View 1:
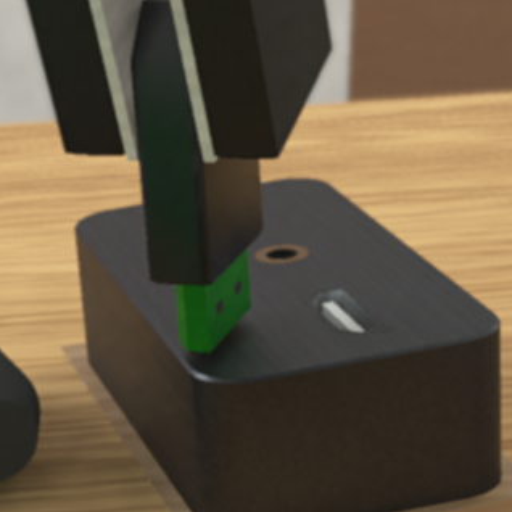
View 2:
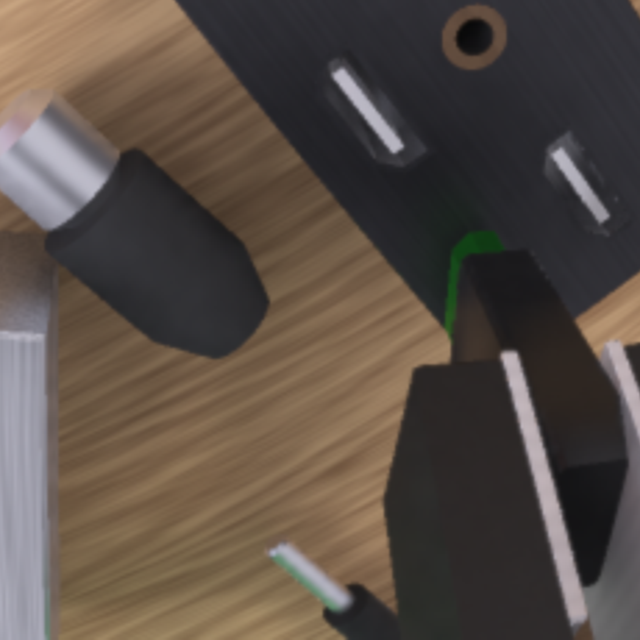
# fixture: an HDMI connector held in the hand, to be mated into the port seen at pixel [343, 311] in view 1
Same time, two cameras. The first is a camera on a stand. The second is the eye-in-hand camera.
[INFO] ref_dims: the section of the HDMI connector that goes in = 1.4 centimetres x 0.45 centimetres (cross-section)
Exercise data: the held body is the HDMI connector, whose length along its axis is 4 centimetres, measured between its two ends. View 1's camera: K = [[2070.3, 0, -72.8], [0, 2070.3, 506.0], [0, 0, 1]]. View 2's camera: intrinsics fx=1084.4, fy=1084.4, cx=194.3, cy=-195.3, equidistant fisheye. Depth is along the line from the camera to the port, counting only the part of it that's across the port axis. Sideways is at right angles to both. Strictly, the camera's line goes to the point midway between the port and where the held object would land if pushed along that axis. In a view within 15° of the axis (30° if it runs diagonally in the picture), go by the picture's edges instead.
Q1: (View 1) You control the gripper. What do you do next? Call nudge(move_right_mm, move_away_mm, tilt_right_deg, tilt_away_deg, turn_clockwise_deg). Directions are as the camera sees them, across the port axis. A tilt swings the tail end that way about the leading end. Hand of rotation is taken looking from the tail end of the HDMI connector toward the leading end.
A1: nudge(15.3, 5.6, 0, 0, -37)
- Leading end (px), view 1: (213, 330)
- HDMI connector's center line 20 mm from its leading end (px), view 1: (200, 165)
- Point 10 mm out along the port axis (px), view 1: (340, 231)
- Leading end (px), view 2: (467, 286)
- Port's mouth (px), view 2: (583, 189)
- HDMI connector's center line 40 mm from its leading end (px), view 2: (579, 527)
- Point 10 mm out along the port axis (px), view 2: (615, 229)
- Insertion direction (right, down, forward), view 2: [0.00, -0.08, 1.00]
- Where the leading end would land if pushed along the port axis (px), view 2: (465, 282)
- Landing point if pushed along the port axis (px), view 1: (213, 338)
